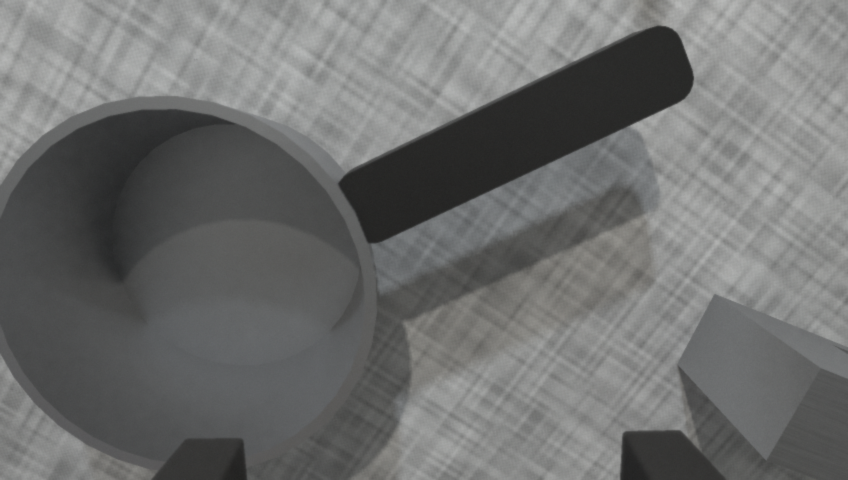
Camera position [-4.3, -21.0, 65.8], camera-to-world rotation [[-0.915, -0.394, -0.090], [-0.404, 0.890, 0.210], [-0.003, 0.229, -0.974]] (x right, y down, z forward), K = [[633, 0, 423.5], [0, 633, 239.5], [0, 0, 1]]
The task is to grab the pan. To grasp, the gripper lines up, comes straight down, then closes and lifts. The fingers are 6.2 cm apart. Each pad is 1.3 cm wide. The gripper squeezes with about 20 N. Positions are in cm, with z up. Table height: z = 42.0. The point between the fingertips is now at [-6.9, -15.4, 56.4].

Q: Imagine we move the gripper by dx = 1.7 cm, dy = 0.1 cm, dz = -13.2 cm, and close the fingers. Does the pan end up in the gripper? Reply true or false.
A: true
